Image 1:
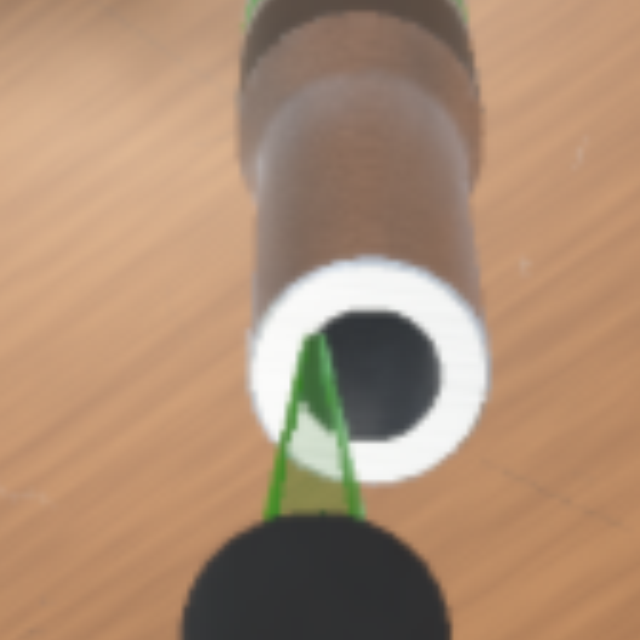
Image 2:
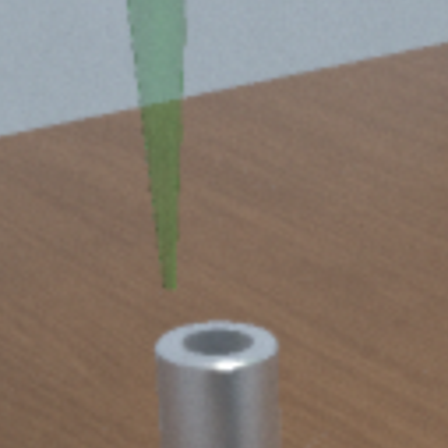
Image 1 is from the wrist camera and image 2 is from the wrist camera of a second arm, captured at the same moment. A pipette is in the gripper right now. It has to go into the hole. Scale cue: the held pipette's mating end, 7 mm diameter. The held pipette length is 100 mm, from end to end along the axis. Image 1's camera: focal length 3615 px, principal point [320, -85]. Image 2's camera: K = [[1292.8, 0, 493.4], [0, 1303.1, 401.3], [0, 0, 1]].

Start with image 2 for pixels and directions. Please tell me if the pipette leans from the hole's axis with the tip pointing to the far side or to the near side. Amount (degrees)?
0°

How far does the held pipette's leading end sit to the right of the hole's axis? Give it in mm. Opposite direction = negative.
-5.3

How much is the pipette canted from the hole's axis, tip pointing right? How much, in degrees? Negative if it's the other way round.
0

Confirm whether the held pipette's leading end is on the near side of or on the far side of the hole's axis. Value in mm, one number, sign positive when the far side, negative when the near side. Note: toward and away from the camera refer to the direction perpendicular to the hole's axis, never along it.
-3.1

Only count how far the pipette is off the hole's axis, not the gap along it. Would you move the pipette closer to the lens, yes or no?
No
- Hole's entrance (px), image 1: [369, 375]
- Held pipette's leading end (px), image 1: [313, 341]
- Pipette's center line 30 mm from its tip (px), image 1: [314, 555]
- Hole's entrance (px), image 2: [217, 342]
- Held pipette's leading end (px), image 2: [169, 288]
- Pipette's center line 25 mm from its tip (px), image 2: [159, 65]
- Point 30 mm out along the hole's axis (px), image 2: [210, 88]
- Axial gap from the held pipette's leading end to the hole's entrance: 7.9 mm
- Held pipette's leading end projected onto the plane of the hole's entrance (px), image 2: [172, 352]
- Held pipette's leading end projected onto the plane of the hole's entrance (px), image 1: [313, 294]
